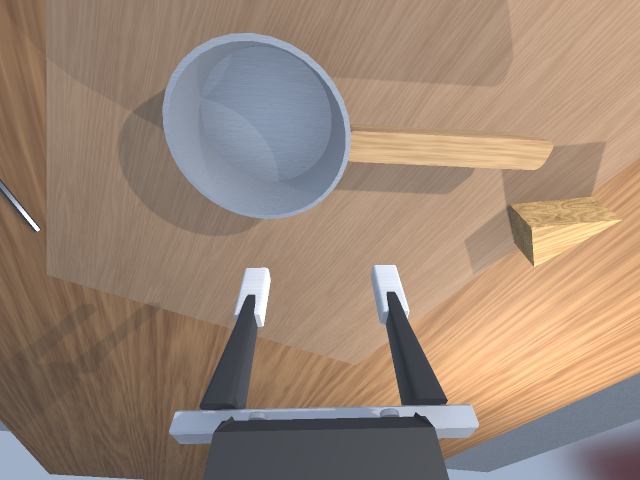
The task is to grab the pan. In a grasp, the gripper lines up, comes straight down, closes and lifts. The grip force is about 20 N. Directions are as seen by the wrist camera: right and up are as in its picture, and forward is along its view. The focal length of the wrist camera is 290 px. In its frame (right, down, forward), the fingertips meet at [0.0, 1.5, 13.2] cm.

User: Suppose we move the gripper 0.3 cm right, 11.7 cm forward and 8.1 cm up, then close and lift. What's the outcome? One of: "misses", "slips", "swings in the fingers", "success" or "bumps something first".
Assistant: swings in the fingers

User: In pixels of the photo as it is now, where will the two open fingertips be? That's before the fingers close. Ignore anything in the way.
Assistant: [296, 164] and [350, 162]

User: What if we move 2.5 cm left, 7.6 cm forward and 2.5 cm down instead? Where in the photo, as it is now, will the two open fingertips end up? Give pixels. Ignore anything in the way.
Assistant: [253, 296] and [317, 294]

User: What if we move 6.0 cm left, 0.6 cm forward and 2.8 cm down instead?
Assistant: [145, 331] and [243, 329]

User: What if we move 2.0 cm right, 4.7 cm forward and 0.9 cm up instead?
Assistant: [315, 251] and [390, 249]

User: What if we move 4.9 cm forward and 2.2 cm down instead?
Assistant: [283, 299] and [357, 298]

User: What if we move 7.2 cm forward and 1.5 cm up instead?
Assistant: [287, 240] and [353, 238]

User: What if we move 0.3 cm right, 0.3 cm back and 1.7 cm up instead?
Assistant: [274, 237] and [378, 235]

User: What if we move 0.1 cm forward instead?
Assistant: [270, 274] and [371, 271]

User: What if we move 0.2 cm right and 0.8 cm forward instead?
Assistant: [277, 272] and [373, 270]
